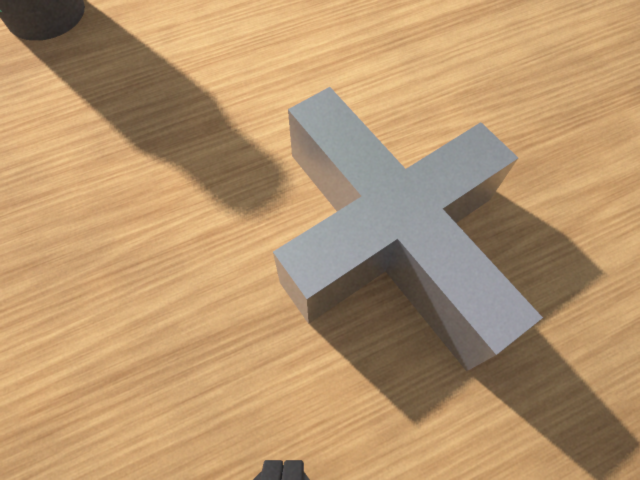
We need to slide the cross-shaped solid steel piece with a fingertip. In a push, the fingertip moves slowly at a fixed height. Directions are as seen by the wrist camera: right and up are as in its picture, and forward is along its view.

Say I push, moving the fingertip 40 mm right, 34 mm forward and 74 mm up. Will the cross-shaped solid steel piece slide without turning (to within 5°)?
Yes.
